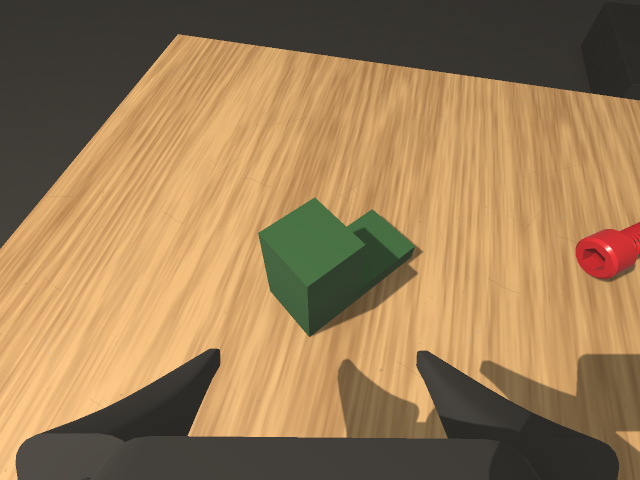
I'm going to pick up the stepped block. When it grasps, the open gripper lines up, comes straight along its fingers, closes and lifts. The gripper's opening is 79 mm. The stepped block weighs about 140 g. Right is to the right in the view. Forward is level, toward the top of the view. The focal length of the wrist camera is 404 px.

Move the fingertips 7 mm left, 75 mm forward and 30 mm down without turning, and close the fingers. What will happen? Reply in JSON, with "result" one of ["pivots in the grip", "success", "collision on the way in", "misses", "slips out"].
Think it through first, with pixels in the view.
Open fingertips: [236, 243] and [375, 245]
Their height above the table: 60 mm
Way in: clear.
The fingers overlap it by 17 mm from their tips.
Width at the pads: 58 mm
Once gripped, the pads press on it about 10° from head-on.
Weight: about 140 g
Center of mass: [325, 266]
The pads can hold that.
Answer: {"result": "success"}

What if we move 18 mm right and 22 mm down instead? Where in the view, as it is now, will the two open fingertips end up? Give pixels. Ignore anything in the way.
[269, 373] and [446, 374]

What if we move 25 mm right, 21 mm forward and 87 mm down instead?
[294, 369] and [424, 371]

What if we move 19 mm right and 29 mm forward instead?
[271, 291] and [449, 293]

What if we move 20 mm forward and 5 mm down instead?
[228, 314] and [408, 316]

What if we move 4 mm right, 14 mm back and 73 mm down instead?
[250, 428] and [399, 429]

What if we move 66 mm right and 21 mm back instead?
[388, 412] and [599, 414]

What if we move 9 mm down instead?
[224, 363] and [412, 365]

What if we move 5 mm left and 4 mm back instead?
[205, 365] and [404, 367]
